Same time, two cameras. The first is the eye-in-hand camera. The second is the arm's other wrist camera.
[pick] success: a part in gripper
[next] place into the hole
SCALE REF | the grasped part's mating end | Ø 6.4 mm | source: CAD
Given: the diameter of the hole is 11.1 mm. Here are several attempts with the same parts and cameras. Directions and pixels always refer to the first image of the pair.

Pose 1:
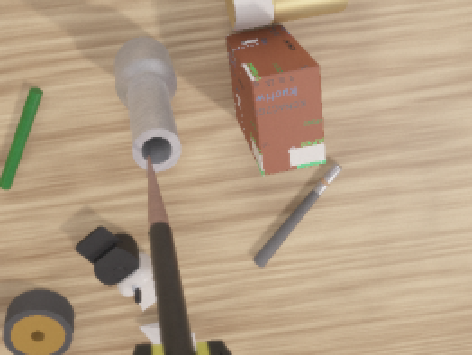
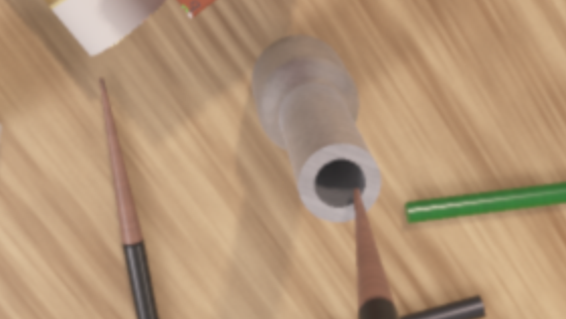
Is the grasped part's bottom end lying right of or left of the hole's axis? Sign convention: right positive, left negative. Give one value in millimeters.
-3.3

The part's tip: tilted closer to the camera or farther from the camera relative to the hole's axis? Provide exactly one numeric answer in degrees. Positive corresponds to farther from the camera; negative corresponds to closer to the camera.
6

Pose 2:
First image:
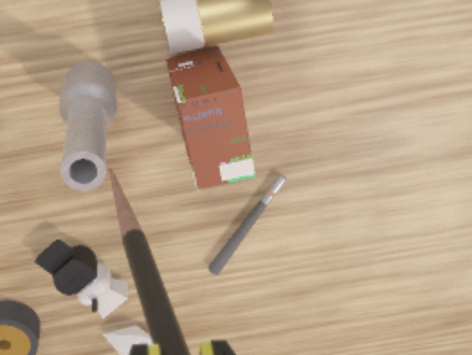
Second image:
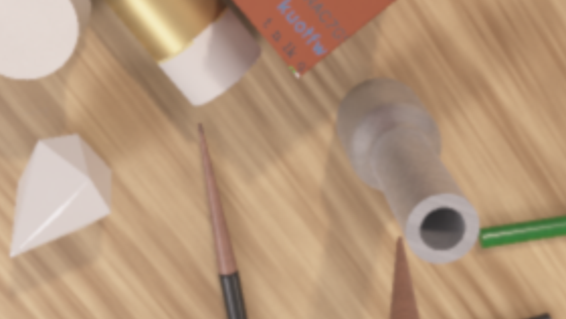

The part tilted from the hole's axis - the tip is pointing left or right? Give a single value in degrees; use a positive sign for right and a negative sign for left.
-7

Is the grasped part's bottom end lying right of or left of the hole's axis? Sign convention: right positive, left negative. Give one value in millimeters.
9.9

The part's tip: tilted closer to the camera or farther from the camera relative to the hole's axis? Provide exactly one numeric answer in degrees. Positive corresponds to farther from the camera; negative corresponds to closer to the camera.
8

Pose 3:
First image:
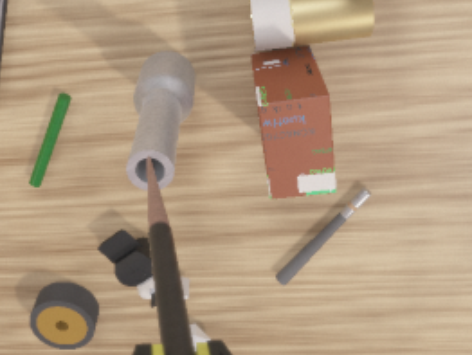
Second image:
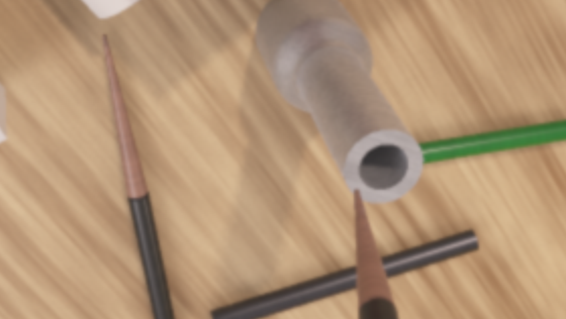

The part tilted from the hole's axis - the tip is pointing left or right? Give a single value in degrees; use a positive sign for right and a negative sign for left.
-8

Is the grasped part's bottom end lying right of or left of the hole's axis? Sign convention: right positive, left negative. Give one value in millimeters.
-1.4

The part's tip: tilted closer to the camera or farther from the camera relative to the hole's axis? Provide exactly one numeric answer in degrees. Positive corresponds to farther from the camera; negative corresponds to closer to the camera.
9

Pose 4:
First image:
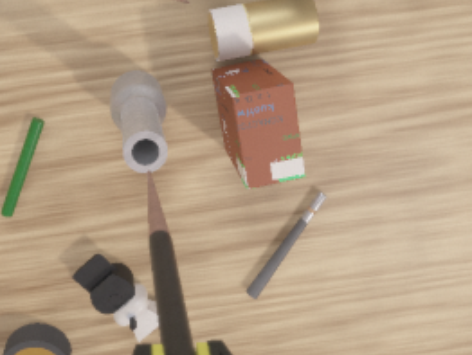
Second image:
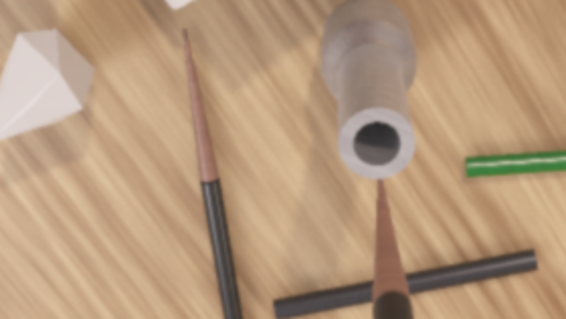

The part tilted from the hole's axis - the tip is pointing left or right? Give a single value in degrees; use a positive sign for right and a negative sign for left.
0

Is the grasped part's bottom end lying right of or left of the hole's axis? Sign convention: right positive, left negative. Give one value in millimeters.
0.0

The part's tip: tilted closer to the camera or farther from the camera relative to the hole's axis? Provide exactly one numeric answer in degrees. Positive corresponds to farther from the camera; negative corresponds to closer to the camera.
0
